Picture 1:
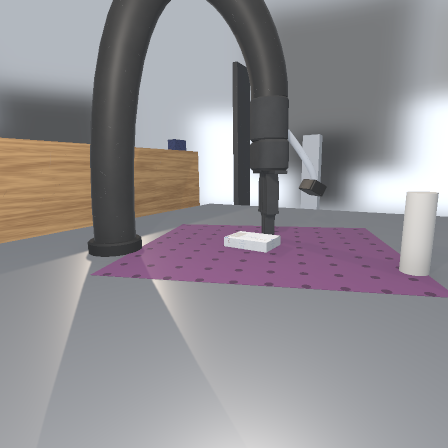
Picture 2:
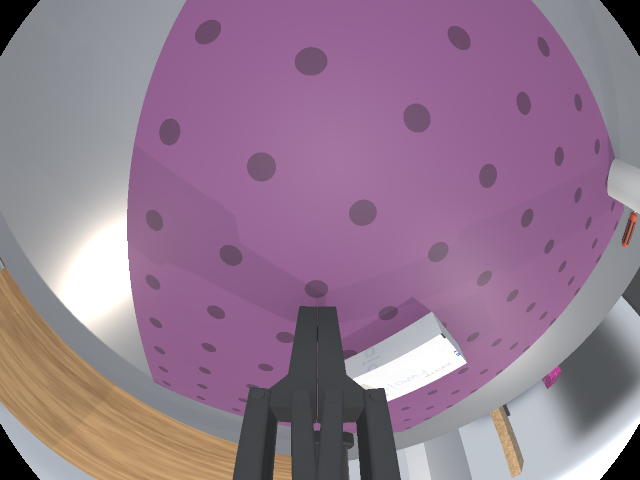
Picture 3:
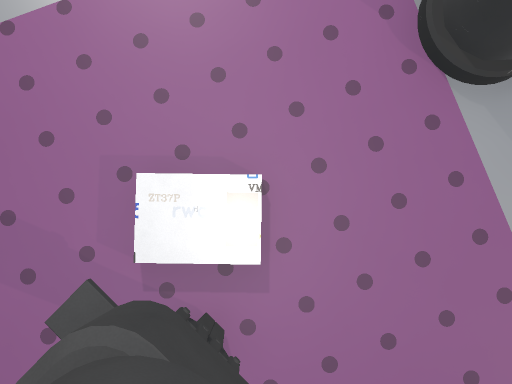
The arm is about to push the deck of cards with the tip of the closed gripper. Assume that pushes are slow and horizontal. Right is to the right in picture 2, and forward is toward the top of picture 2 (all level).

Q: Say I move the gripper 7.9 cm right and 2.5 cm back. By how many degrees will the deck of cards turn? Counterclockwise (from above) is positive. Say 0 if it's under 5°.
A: -37

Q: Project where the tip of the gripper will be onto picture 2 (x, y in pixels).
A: (441, 337)

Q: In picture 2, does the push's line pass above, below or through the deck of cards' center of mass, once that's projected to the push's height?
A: Above it
